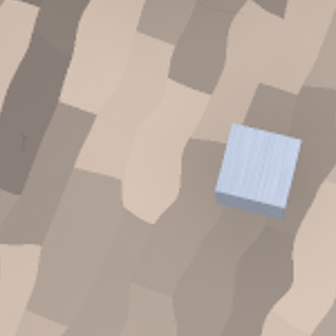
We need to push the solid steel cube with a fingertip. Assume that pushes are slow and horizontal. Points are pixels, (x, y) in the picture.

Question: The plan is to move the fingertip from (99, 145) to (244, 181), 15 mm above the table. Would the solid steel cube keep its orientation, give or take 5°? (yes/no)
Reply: no
